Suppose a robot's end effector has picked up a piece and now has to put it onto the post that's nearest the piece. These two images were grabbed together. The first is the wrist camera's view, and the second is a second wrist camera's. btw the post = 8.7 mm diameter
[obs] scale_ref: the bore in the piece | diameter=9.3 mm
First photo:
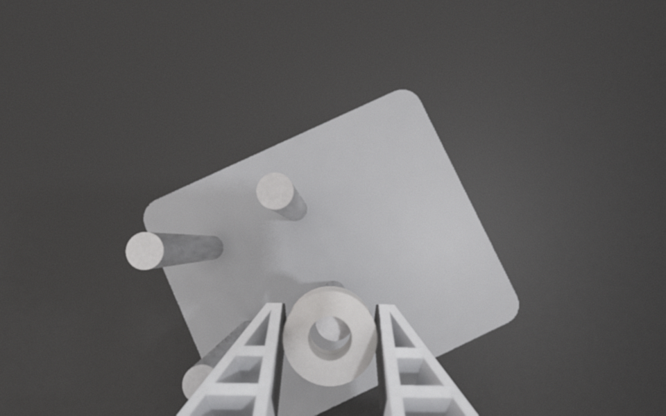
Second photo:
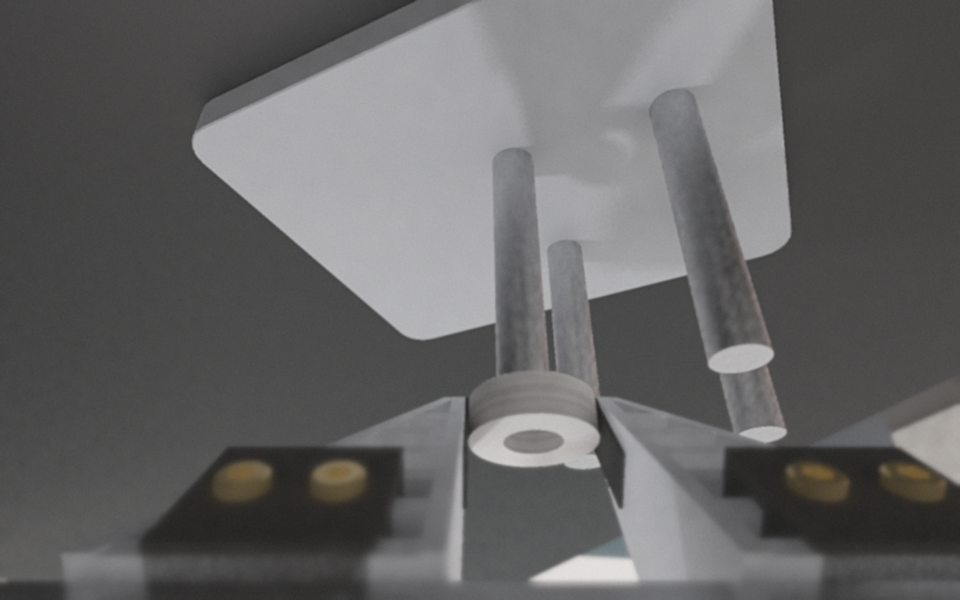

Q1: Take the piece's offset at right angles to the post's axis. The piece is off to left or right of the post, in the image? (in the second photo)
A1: Right
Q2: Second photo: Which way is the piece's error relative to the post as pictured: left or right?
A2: Right
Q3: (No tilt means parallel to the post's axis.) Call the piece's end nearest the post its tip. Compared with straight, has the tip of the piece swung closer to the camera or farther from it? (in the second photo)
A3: farther
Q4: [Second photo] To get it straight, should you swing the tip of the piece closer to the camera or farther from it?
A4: closer
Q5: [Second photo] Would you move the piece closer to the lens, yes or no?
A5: No
